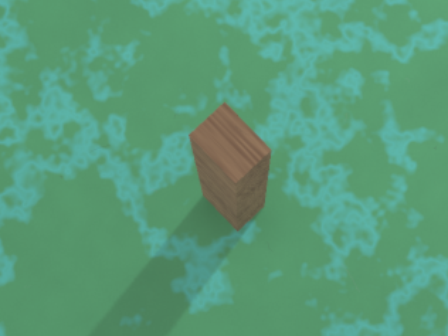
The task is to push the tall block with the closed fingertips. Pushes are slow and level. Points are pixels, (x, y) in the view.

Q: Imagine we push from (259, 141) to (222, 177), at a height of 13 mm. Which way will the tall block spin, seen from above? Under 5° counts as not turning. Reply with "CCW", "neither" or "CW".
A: CCW
